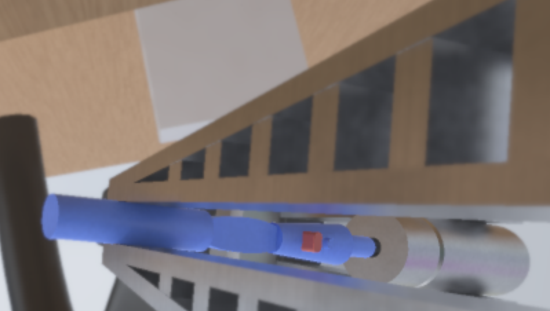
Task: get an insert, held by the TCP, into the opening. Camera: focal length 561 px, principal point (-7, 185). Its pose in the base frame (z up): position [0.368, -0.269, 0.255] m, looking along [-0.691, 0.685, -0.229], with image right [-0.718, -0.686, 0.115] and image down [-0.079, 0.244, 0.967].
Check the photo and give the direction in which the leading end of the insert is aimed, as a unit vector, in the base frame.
[-0.87, -0.47, 0.16]

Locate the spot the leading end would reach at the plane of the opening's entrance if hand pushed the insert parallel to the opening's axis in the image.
(422, 253)

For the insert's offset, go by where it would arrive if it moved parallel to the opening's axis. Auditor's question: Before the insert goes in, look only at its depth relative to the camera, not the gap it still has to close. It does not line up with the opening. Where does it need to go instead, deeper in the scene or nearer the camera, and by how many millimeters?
Deeper in the scene, 10.5 mm

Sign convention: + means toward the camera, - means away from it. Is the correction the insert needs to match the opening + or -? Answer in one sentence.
The correction is -.

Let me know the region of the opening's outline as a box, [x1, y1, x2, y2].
[362, 237, 381, 257]

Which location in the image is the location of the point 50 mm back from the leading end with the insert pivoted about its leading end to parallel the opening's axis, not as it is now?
(110, 220)

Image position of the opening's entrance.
(371, 247)

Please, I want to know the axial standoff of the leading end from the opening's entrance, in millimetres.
13.1 mm

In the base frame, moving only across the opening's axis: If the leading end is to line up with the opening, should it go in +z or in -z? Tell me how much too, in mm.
-z, 2.6 mm

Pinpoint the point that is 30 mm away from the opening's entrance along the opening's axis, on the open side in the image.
(245, 233)

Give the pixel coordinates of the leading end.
(366, 247)

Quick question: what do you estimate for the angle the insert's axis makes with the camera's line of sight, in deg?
42 degrees

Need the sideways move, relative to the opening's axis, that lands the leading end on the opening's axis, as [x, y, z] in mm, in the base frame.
[-5.2, 8.7, -2.6]

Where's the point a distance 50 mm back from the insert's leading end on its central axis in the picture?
(110, 221)

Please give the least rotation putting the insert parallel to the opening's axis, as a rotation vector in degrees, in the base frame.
[0, 0, 0]
